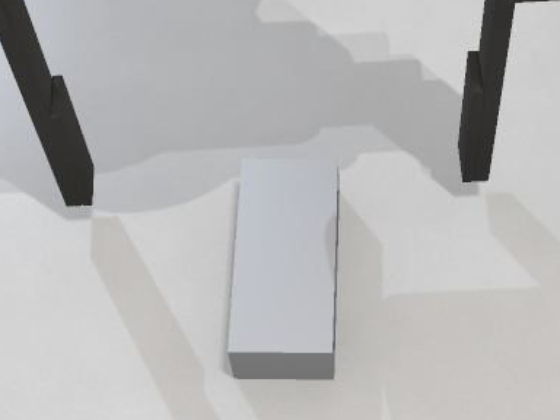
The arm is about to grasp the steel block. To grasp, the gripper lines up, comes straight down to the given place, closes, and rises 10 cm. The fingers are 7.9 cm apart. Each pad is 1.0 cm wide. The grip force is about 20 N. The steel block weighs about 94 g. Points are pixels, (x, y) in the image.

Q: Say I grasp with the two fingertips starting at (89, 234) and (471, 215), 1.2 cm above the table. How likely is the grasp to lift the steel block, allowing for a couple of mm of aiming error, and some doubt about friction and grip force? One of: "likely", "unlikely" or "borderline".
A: borderline
